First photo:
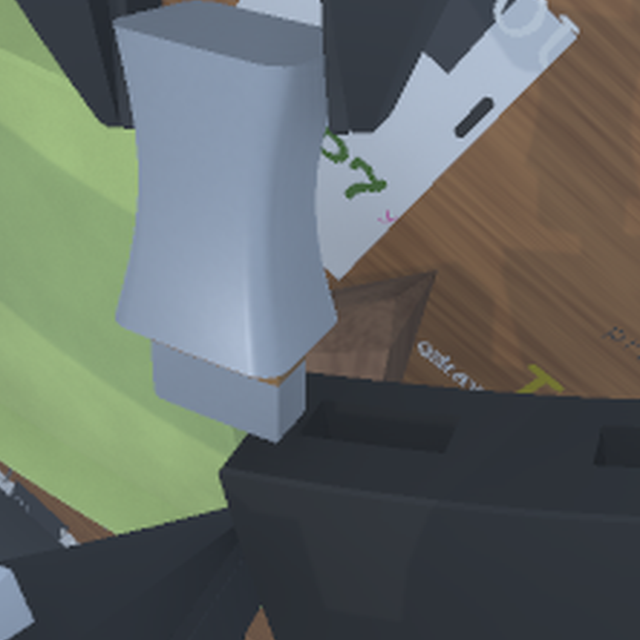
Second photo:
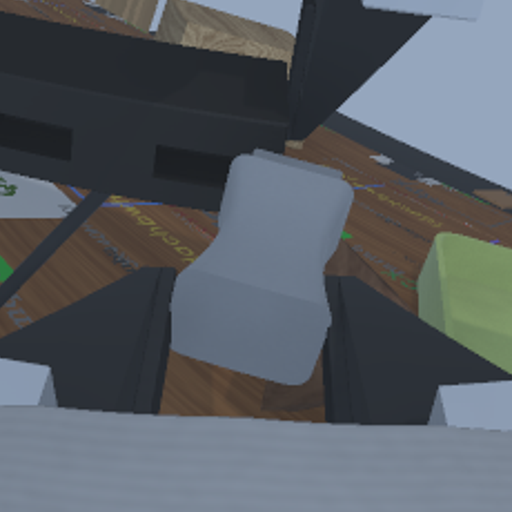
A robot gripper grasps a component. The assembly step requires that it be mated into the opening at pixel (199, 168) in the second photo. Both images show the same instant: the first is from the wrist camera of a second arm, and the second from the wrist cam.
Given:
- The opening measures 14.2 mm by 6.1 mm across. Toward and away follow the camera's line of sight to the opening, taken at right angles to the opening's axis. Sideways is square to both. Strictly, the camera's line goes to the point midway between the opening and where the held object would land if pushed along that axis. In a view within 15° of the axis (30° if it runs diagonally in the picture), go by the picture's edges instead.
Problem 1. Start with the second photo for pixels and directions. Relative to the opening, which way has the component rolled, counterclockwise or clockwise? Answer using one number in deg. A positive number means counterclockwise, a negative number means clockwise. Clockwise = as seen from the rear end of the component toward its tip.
-3
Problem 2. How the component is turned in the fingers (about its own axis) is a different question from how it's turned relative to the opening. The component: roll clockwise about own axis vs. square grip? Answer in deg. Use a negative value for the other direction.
+9
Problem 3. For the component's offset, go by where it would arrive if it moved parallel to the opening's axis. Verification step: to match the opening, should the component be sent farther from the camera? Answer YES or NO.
YES
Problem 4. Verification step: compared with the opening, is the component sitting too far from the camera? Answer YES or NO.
NO
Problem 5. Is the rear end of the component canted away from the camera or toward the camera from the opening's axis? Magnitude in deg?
Away, 2°
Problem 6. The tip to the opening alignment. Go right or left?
Left
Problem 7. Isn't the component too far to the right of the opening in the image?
Yes
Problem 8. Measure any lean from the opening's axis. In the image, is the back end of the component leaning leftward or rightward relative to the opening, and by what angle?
Leftward, 10°
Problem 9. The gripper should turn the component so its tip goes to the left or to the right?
So the tip goes to the left.
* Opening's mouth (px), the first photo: (380, 425)
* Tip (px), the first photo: (229, 406)
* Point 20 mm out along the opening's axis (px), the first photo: (347, 230)
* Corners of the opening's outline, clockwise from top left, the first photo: (322, 399), (462, 415), (444, 453), (298, 434)
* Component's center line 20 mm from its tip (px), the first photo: (226, 214)
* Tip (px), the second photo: (295, 173)
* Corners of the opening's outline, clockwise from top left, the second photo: (156, 144), (248, 159), (242, 191), (152, 177)
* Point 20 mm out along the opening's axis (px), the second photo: (187, 241)
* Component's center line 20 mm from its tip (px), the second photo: (271, 250)
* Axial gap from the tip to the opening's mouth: 1.5 mm
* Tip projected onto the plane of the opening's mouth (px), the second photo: (294, 168)
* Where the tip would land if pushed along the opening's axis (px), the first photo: (232, 420)
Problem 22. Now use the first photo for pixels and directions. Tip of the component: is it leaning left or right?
Left.
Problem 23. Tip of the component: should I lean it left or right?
Right.
